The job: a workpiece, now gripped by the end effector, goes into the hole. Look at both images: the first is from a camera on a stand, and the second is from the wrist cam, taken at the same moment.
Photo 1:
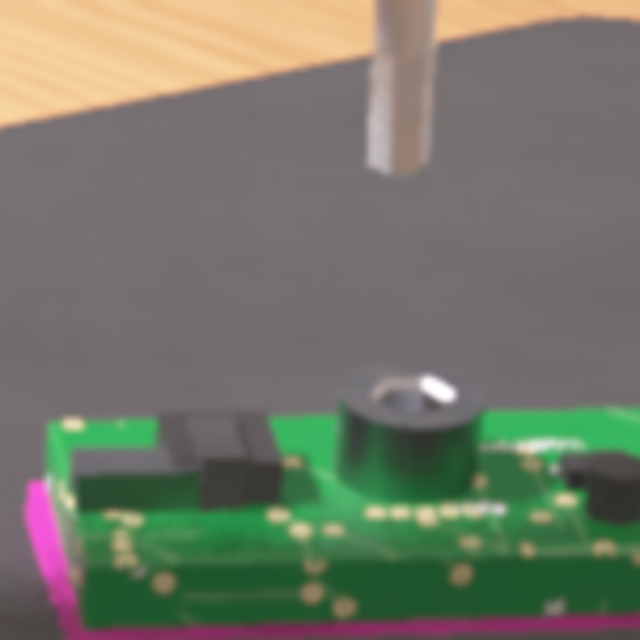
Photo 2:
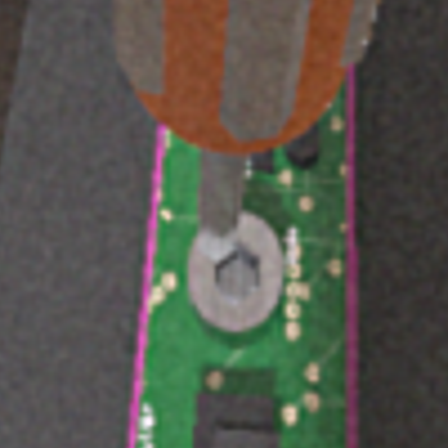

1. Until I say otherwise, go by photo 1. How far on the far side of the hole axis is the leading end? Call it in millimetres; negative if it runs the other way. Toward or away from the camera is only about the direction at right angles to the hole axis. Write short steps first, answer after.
Photo 1: leading end at (397, 164), hole at (412, 394)
Photo 2: leading end at (216, 236), hole at (235, 269)
Let g be the gap along the axis, d the offset away from photo 1's camera, and s the offset to the right in photo 1
s ≈ -2.9 mm
In photo 1 it looks 17.7 mm out along the axis: 0.9 g + 0.43 d = 17.7
In photo 2 it looks -2.0 mm across the axis (right is positive): -0.93 d + 0.36 s = -2.0
Solving: g = 19.2 mm, d = 1.0 mm
Answer: 1.0
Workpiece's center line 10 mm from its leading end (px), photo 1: (403, 45)
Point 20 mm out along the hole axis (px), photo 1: (435, 161)
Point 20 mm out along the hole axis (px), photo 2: (232, 208)
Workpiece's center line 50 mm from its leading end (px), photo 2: (230, 75)
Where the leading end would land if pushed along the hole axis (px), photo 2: (220, 294)
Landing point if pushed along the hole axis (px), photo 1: (377, 386)
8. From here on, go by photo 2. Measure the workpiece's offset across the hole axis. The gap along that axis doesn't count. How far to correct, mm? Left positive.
-2.0 mm
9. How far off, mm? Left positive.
2.0 mm
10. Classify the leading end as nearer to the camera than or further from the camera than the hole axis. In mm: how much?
Nearer, 2.3 mm
